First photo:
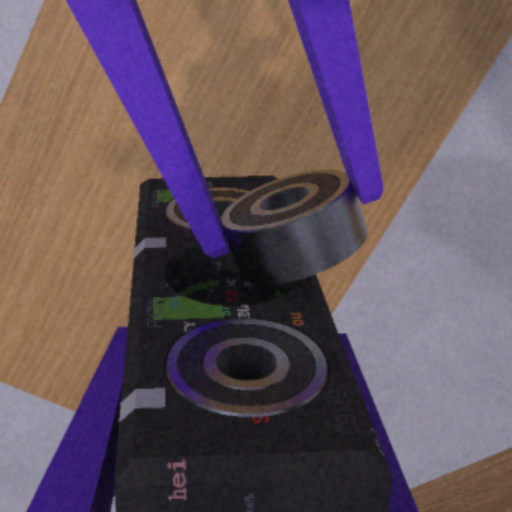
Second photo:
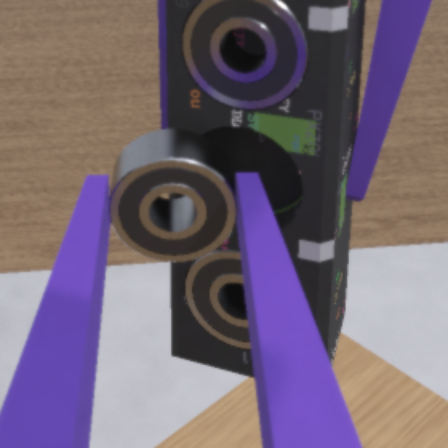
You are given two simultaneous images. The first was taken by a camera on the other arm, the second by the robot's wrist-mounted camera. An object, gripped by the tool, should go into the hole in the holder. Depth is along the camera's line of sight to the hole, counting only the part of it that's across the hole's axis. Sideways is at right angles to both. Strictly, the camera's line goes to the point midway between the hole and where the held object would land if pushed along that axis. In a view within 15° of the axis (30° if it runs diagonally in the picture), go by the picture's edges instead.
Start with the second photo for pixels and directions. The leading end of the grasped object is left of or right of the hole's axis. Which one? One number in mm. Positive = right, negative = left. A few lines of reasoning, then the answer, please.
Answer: Leading end at [172, 180], hole at [240, 182]
Gap along the axis ≈ 4.6 mm
Pushed straight in, it lands at [179, 170]
Its miss has a component of 58.4 px left
Scale that way ≈ 4.81 px/mm
Offset = 58.4 / 4.81 = 12.1 mm
Answer: -12.1

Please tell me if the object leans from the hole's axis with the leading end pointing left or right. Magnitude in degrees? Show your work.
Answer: Leading end at [172, 180]
10 mm back along its center line: [172, 210]
If it were straight, that would be at [155, 204]
The difference has a component of 17.5 px right
At about 5.1 px/mm, that's 17.5 / 5.1 = 3.4 mm
Its rear end leans asin(3.4 / 10) = 20° that way, so its leading end points left
Answer: 20° left

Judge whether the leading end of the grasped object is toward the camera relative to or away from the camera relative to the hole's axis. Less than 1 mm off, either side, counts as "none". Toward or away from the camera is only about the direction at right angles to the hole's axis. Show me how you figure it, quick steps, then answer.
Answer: The second photo: leading end at [172, 180], hole at [240, 182]
The first photo: leading end at [302, 248], hole at [231, 270]
Let g be the gap along the axis, d the offset away from the second photo's camera, and s the offset to the right in the second photo
s ≈ -12.1 mm
In the second photo it looks 6.6 mm out along the axis: 0.55 g + 0.84 d + 0.05 s = 6.6
In the first photo it looks 4.3 mm out along the axis: 0.88 g + 0.44 d + 0.18 s = 4.3
Solving: g = 4.6 mm, d = 5.6 mm
Answer: away
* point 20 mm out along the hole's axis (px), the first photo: [231, 173]
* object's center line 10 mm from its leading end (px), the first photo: [285, 201]
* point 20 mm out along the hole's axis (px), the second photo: [212, 234]
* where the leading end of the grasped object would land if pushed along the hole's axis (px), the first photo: [301, 270]

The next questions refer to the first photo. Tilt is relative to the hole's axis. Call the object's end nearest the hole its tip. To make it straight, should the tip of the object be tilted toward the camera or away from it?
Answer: The tip should be tilted 3° away from the camera.

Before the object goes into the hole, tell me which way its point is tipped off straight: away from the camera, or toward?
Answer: Toward
